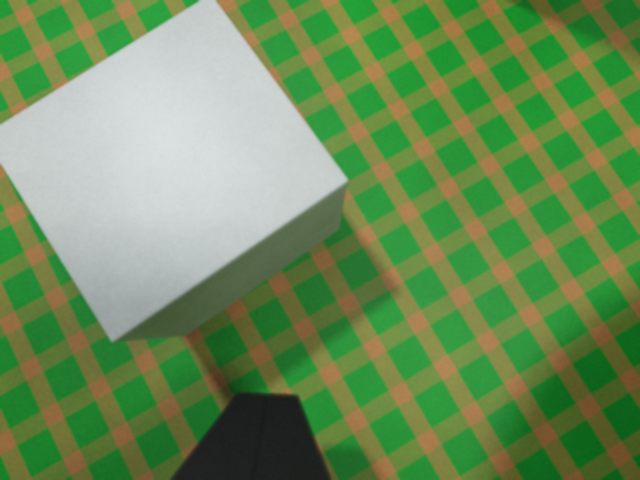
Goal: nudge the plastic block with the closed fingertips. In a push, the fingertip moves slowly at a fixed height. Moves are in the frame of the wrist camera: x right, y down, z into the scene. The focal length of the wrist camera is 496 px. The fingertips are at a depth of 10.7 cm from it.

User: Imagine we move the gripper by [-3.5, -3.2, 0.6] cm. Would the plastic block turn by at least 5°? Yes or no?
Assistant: Yes

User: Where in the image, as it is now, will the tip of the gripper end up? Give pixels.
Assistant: [115, 252]
